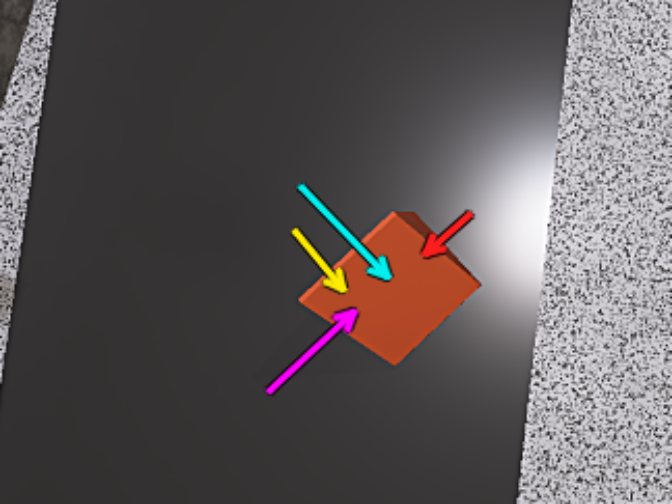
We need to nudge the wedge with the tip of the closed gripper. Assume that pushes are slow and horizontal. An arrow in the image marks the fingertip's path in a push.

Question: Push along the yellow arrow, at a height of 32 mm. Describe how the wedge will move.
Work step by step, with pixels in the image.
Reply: The push goes from [295, 231] to [343, 289].
In the image, it goes mostly down.
The center of mass is at [388, 279]. Projected to the push's height, it's at [378, 282].
The push's line passes left of the center of mass.
Pushing down, left of the center of mass, turns it counterclockwise.
Answer: It slides, and turns counterclockwise by about 20° (seen from above).
